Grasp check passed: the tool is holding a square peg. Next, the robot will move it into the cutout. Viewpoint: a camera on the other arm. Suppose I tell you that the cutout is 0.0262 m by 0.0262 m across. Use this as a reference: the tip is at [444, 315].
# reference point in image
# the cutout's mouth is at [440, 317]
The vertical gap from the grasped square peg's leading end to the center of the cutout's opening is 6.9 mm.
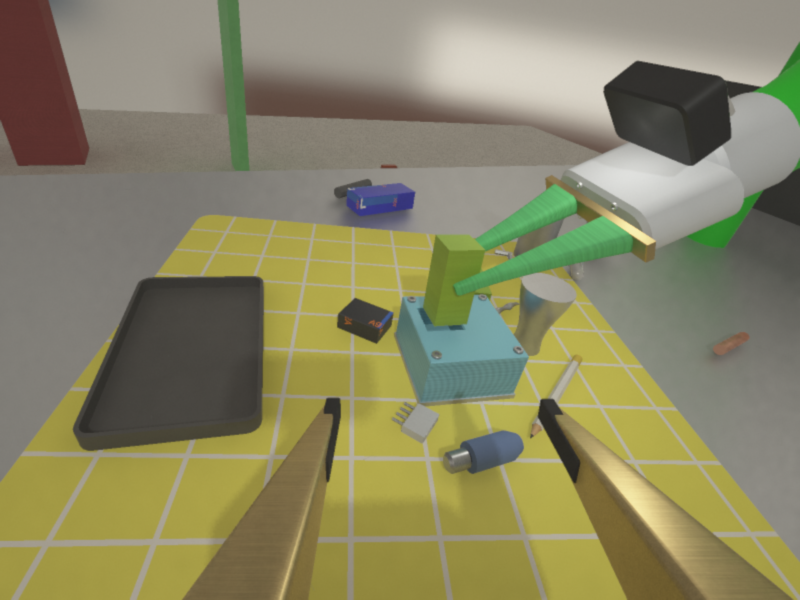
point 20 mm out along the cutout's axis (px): [446, 294]

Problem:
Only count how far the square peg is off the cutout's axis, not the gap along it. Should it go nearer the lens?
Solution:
No
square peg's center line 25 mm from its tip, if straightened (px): [452, 284]
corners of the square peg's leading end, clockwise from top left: [422, 307], [453, 305], [467, 324], [434, 326]

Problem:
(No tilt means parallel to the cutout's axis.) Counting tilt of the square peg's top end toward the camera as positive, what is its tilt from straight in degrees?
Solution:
-3°
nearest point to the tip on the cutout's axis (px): [442, 309]

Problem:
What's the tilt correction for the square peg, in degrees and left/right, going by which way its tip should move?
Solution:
2° left

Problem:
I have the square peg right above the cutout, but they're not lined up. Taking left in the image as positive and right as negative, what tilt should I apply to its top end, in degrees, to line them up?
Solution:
-2°
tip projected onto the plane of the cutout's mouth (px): [442, 323]
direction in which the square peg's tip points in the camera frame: [-0.11, 0.85, 0.51]
